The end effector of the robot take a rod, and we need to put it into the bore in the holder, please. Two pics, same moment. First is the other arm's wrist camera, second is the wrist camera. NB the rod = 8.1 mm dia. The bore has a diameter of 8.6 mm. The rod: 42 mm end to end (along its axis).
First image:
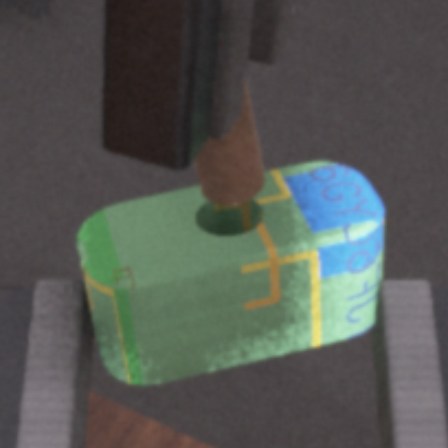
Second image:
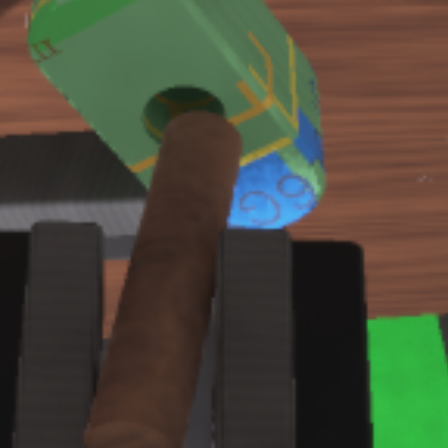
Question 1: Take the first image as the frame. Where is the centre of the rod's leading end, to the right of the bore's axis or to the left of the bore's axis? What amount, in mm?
Right, 1 mm

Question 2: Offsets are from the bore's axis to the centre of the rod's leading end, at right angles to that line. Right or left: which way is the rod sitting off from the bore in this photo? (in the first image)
right

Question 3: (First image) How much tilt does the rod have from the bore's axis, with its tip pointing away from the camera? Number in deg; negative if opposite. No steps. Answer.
6.2

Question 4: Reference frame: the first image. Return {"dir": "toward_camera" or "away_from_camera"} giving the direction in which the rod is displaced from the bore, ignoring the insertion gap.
{"dir": "away_from_camera"}

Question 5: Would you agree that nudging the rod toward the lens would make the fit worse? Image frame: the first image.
No
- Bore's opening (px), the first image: [229, 215]
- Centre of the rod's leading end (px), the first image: [233, 186]
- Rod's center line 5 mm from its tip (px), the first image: [226, 155]
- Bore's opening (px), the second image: [184, 118]
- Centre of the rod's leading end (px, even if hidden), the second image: [203, 139]
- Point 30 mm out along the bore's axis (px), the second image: [180, 342]
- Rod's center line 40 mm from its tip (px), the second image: [134, 440]
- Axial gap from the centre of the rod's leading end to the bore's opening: 3 mm
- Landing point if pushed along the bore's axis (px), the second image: [203, 120]
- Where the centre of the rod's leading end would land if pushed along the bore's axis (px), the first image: [235, 206]
